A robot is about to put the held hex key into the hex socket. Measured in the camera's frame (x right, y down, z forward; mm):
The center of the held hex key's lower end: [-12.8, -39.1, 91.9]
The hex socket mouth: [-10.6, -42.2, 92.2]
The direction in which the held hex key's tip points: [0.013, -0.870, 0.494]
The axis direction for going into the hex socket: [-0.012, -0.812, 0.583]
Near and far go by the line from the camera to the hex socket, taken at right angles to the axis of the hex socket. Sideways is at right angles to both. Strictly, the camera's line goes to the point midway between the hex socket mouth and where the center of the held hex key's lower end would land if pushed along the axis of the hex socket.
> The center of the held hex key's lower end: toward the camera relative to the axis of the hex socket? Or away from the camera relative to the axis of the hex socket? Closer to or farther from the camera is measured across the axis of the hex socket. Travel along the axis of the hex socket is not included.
away

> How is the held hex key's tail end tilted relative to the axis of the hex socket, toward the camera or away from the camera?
away

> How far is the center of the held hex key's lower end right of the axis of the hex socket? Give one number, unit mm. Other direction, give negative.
-2
